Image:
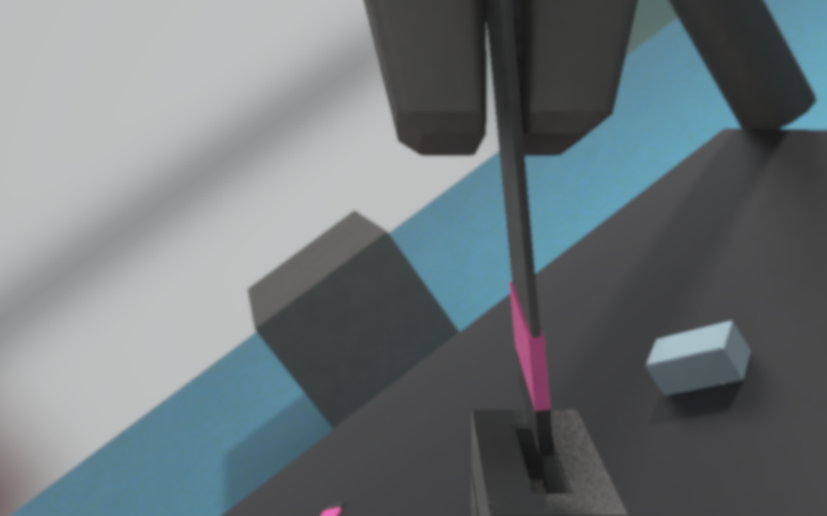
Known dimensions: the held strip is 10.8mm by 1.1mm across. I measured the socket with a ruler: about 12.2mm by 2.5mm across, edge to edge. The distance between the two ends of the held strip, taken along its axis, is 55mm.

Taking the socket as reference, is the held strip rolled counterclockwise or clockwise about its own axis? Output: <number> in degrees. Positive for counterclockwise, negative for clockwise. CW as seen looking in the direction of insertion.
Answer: 1

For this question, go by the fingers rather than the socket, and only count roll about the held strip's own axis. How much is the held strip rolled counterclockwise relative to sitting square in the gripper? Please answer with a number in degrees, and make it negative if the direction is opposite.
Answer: 1

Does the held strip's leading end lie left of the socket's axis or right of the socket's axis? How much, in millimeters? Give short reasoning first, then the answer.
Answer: Leading end at (535, 418), socket at (539, 455)
Gap along the axis ≈ 2.0 mm
Pushed straight in, it lands at (535, 441)
Its miss has a component of 4.5 px left
Scale that way ≈ 12.55 px/mm
Offset = 4.5 / 12.55 = 0.4 mm
Answer: 0.4 mm left

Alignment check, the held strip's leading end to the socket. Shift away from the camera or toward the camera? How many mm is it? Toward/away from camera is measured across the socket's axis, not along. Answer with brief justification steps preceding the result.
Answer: Leading end at (535, 418), socket at (539, 455)
Gap along the axis ≈ 2.0 mm
Pushed straight in, it lands at (535, 441)
Its miss has a component of 13.5 px away from the camera
Scale that way ≈ 5.14 px/mm
Offset = 13.5 / 5.14 = 2.6 mm
Answer: 2.6 mm toward

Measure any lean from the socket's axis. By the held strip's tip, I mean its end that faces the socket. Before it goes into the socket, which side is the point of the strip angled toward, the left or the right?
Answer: It's angled toward the right.

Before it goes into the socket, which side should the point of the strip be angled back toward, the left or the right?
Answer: It should be angled back toward the left.

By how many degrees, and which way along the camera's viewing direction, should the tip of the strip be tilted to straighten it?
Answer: 10° toward the camera

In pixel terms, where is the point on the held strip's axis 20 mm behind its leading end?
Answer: (513, 184)

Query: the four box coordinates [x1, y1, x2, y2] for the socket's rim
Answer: [514, 425, 568, 491]

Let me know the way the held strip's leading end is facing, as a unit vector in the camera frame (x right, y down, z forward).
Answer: [0.12, 0.94, 0.31]

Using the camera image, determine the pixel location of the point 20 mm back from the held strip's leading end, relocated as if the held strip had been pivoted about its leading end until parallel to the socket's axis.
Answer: (541, 175)
